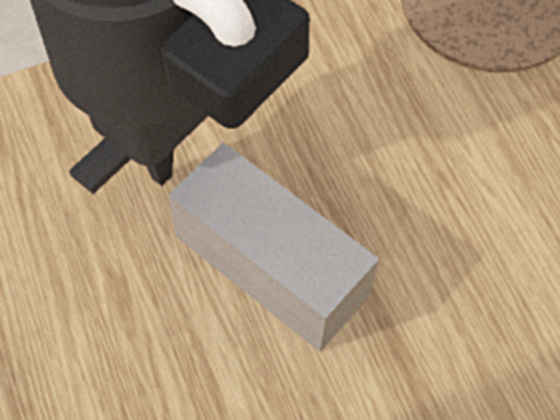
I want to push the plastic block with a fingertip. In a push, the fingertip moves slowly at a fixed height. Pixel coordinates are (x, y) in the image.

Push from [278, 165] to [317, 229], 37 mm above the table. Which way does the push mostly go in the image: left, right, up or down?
down

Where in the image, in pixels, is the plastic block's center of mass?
[271, 246]

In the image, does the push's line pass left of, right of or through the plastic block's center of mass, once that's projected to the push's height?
Right of it

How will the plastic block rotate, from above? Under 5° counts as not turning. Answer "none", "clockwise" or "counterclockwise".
clockwise
